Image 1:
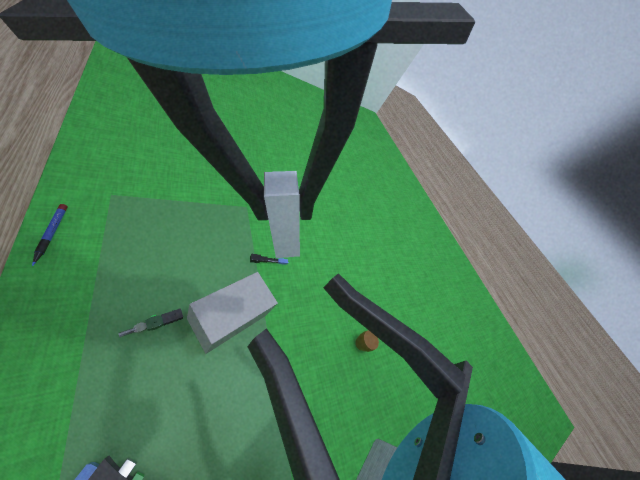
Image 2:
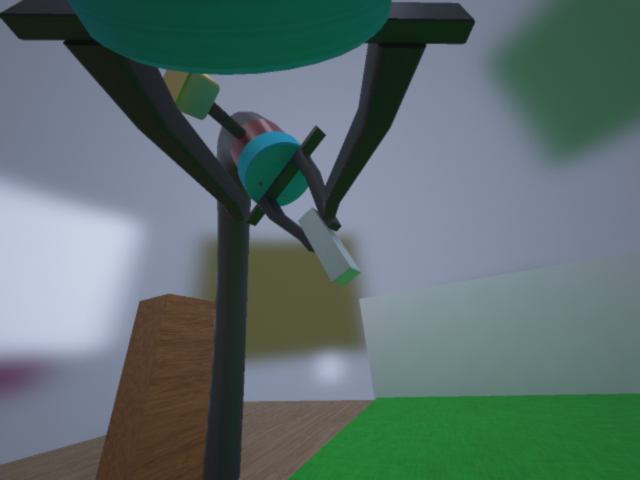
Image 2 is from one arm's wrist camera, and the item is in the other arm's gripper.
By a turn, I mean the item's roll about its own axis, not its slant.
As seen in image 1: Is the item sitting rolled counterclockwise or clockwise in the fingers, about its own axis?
Counterclockwise
